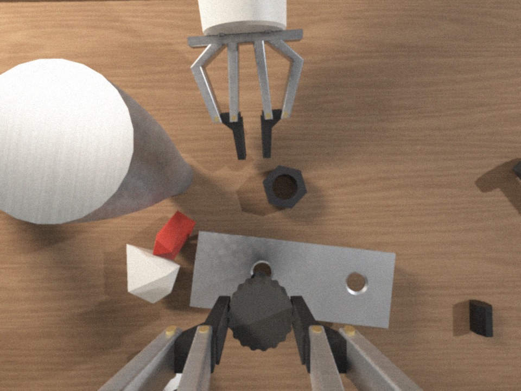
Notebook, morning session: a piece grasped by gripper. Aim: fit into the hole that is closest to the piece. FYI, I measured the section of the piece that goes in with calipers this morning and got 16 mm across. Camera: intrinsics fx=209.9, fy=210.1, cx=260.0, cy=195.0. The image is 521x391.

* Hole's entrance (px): (262, 272)
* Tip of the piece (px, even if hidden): (259, 279)
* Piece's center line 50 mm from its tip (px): (260, 307)
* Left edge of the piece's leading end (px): (250, 280)
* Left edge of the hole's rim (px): (252, 272)
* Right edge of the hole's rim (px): (271, 272)
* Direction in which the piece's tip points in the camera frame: [-0.02, 0.05, 1.00]

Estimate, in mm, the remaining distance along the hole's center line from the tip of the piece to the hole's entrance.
Hard to tell at this size: roughly 0 to 17 mm. A closer look would help.
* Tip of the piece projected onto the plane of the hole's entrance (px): (259, 276)
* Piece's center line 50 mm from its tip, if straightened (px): (259, 310)

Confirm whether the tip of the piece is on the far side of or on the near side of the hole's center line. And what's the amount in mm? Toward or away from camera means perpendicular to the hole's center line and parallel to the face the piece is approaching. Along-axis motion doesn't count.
Far side, 3.9 mm

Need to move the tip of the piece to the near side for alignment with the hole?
Yes

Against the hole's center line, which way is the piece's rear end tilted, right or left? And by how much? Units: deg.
Right, 0.7 deg

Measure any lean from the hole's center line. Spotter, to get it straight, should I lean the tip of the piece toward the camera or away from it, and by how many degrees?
Toward the camera, 1.7°

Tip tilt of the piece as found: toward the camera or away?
As found, the tip is tilted 1.7° away from the camera.
